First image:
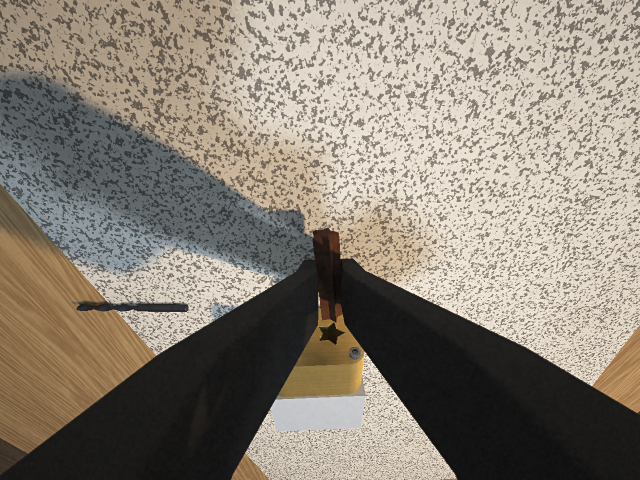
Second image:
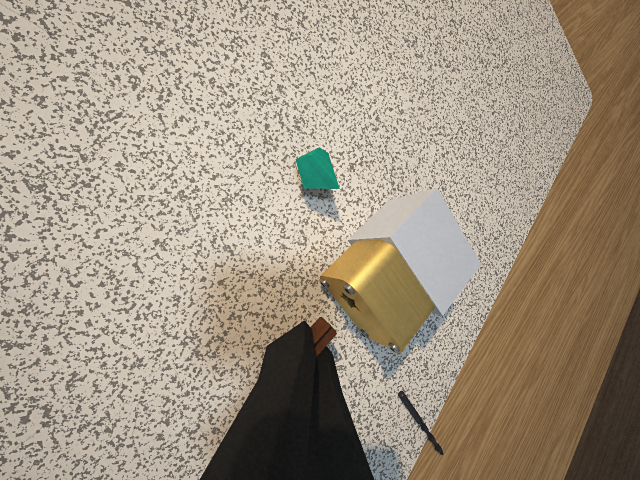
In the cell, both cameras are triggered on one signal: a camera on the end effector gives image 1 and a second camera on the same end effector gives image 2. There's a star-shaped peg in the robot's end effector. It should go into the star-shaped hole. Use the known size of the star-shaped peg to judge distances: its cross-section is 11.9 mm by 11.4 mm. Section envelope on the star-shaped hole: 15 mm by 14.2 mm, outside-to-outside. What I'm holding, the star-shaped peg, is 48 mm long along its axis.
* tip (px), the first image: (332, 315)
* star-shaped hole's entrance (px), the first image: (330, 332)
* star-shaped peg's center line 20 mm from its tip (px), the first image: (329, 284)
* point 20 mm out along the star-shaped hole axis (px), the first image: (330, 308)
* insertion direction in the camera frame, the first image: [0.02, 0.82, 0.57]
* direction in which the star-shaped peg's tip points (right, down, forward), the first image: [0.09, 0.87, 0.49]
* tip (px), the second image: (328, 323)
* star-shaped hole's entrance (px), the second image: (348, 301)
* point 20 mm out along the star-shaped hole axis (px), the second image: (322, 329)
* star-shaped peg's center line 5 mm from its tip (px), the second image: (321, 331)
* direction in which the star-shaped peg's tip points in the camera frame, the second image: [0.69, -0.69, 0.23]
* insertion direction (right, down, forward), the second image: [0.69, -0.64, 0.34]
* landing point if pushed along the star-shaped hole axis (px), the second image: (349, 300)
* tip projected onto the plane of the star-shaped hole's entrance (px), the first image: (331, 335)

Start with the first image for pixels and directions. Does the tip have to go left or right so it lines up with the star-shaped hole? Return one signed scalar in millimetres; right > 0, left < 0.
-1

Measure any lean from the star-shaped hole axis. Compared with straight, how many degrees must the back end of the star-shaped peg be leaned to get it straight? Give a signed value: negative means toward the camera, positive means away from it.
-5.6°

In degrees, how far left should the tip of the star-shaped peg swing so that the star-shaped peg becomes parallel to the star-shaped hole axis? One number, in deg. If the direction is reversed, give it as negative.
4.2

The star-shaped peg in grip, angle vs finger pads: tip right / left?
right

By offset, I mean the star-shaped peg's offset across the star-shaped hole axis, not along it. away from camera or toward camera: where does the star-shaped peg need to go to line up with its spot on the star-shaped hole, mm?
away from camera, 1 mm

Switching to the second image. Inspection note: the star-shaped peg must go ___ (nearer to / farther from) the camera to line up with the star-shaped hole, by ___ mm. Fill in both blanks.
Farther from, 2 mm

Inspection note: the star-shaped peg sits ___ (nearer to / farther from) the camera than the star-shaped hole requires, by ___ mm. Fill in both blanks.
Nearer to, 2 mm
